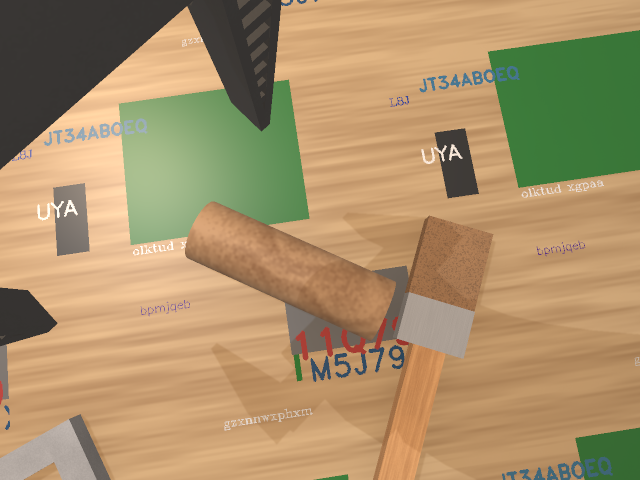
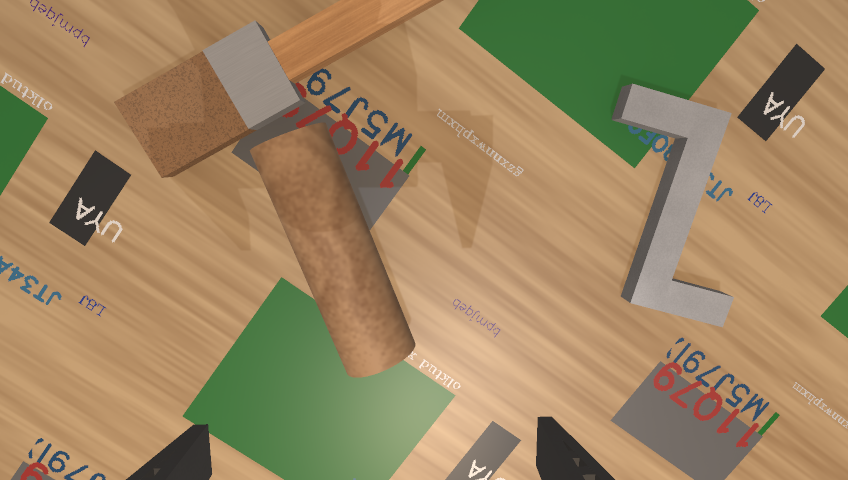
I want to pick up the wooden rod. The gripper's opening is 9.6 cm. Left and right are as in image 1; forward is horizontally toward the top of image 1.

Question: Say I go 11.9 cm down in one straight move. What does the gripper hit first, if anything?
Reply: The table
